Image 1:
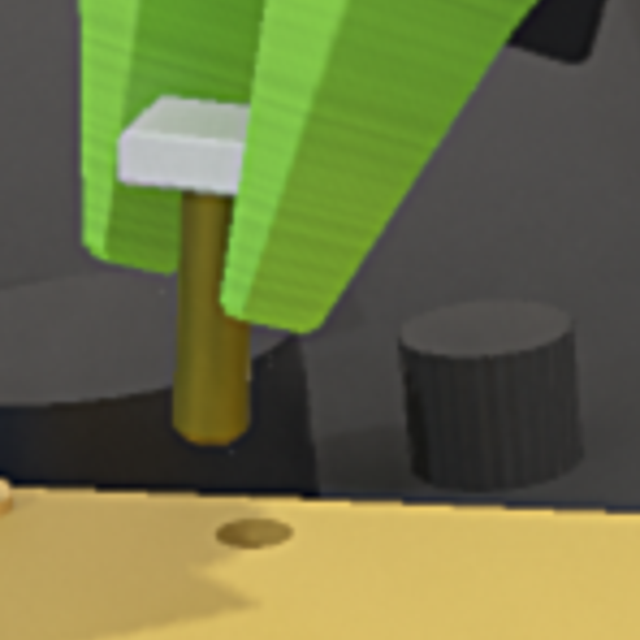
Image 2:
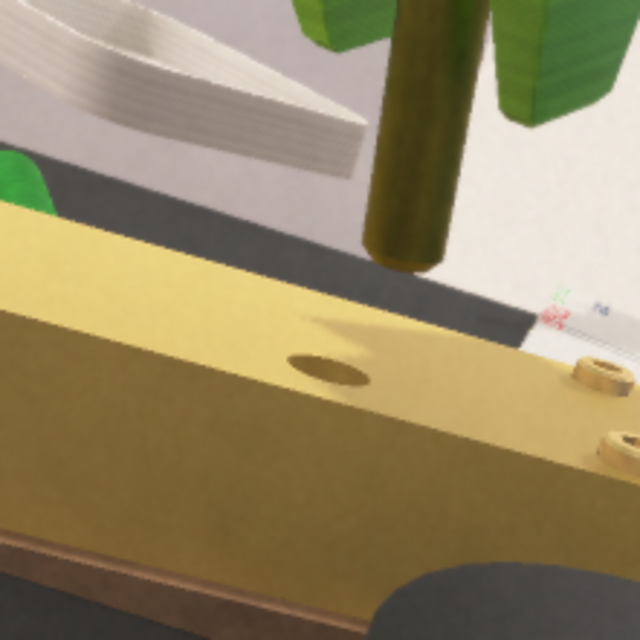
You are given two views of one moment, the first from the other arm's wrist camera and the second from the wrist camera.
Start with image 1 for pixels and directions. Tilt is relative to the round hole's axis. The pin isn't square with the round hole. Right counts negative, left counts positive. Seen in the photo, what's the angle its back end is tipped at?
-5°
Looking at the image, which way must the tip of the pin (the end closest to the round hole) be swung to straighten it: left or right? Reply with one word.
right
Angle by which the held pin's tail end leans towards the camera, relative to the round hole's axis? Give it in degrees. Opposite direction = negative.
-1
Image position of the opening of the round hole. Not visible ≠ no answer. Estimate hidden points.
(254, 533)
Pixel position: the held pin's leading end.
(209, 435)
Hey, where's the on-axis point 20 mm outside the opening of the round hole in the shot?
(246, 344)
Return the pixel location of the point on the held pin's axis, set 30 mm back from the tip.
(222, 136)
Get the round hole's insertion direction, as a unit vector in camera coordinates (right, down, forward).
[-0.03, 0.92, 0.40]
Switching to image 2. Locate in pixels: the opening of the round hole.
(329, 370)
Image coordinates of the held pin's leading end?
(400, 264)
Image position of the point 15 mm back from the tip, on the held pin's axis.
(432, 71)
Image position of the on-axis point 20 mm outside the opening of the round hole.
(382, 131)
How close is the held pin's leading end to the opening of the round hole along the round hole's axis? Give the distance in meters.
0.010 m
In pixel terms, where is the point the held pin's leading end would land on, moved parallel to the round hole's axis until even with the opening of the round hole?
(372, 381)
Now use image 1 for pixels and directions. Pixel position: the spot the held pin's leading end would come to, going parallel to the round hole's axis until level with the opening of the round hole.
(213, 532)
